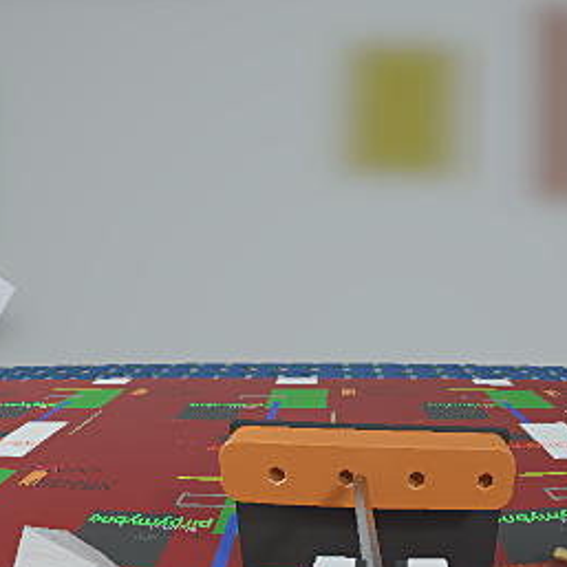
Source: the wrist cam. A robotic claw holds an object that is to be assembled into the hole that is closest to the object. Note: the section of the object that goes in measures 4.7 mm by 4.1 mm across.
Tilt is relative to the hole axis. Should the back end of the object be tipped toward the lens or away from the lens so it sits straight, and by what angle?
Away from the lens, 3°
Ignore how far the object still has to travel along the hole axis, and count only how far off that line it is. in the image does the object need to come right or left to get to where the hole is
left
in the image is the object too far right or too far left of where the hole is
too far right
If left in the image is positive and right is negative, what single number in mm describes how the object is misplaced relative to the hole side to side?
-4.2 mm
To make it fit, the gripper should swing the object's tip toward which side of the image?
Right
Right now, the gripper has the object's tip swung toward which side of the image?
Left
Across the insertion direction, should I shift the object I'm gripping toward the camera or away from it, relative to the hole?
I should shift it away from the camera.
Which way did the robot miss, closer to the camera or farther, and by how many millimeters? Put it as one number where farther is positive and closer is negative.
-2.7 mm
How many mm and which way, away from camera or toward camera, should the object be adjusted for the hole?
2.7 mm away from the camera.
